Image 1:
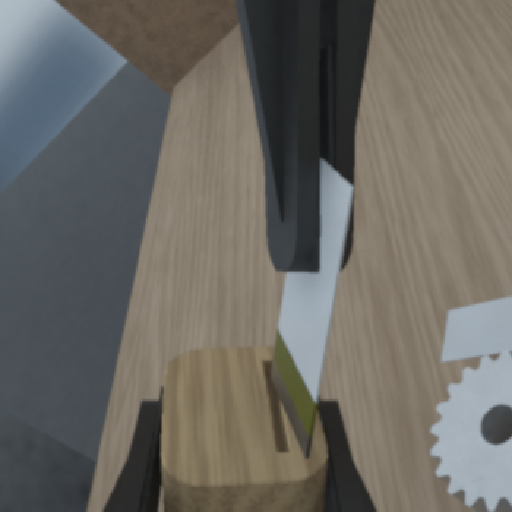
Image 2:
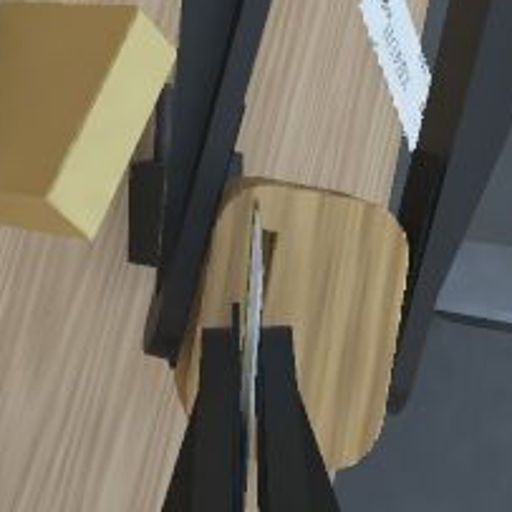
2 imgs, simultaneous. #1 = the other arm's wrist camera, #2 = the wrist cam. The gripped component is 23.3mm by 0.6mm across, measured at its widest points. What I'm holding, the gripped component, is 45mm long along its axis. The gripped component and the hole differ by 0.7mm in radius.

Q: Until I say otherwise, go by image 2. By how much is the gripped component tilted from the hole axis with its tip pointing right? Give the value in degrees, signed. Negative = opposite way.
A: 8

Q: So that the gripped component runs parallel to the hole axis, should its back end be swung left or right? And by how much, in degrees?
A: right, 8°
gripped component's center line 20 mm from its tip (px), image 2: [250, 324]
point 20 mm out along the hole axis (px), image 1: [277, 304]

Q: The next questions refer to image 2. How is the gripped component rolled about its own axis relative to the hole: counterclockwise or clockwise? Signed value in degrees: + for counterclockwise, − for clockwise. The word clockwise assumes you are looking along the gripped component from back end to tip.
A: 7

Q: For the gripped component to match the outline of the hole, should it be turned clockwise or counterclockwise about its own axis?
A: clockwise
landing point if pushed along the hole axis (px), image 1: [287, 419]

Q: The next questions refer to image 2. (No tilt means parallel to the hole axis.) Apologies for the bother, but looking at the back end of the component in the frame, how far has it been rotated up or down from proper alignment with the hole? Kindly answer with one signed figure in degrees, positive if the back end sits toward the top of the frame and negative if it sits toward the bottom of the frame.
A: -4°

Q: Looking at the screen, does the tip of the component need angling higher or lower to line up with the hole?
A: Lower
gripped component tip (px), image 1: [288, 414]

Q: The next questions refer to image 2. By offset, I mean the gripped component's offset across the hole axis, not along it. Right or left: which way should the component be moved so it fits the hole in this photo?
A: right

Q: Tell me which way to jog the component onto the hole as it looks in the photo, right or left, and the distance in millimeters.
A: Right, 0.7 millimeters
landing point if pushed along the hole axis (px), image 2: [247, 284]

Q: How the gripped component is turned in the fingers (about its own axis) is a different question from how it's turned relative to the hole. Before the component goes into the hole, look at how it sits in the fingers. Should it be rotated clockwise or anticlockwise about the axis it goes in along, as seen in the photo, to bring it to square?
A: It should be rotated anticlockwise.
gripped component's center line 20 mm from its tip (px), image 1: [304, 308]
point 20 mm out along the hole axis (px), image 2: [278, 354]
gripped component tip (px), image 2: [249, 285]
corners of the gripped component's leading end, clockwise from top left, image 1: [270, 377], [274, 377], [308, 457], [304, 457]
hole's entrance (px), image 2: [252, 323]
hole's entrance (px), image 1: [274, 401]

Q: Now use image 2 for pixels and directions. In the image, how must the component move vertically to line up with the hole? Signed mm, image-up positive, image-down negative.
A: -5.1 mm

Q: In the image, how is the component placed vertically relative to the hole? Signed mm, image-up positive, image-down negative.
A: +5.1 mm
